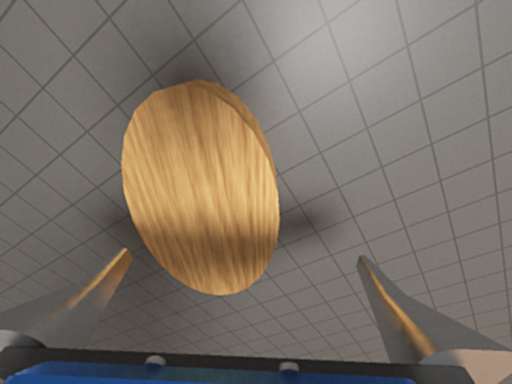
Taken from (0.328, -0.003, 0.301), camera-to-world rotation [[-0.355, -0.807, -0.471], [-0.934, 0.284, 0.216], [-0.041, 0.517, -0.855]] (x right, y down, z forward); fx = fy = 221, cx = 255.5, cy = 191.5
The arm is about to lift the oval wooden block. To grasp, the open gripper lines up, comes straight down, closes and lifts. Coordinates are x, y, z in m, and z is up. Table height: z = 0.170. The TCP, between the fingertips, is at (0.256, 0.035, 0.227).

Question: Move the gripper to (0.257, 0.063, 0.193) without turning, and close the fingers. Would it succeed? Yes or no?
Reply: Yes

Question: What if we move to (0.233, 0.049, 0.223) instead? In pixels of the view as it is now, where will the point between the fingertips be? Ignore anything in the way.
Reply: (234, 284)

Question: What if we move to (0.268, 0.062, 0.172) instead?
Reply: (206, 192)

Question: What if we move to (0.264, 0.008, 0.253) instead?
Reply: (300, 284)

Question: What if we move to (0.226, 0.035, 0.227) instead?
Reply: (263, 295)

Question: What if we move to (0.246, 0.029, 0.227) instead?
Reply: (260, 268)

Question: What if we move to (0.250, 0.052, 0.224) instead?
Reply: (215, 267)

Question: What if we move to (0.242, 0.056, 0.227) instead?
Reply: (214, 283)

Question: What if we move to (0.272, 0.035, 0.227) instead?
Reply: (227, 232)
